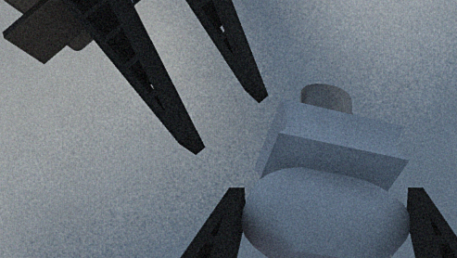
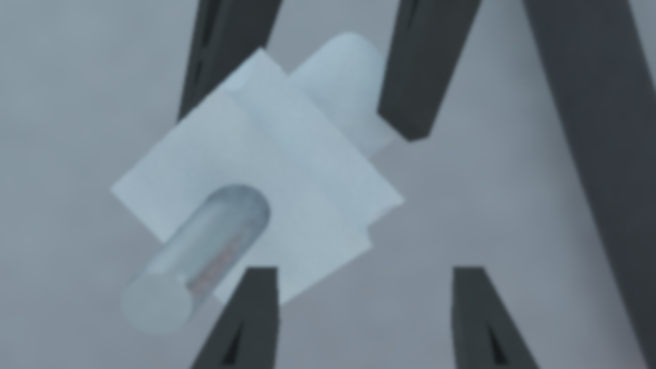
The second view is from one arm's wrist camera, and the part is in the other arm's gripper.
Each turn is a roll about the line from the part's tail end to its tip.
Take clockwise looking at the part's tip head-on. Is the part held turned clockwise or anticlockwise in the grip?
anticlockwise

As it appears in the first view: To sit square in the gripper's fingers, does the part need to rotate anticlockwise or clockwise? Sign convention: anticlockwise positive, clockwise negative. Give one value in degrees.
18

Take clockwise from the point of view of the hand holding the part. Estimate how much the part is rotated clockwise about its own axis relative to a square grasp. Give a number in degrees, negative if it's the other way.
18
